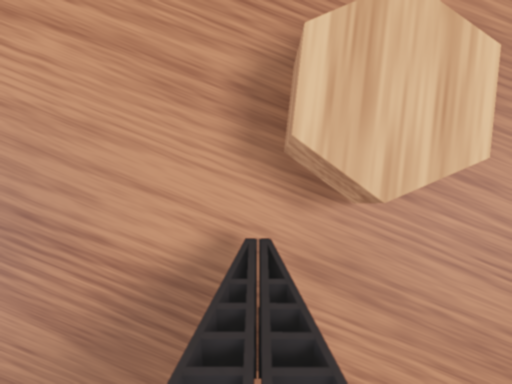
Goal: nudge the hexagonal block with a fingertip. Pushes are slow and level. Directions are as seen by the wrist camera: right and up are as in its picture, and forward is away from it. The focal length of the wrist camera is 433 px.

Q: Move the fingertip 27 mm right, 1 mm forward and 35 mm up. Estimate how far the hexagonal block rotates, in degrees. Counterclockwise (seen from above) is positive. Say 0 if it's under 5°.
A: 0
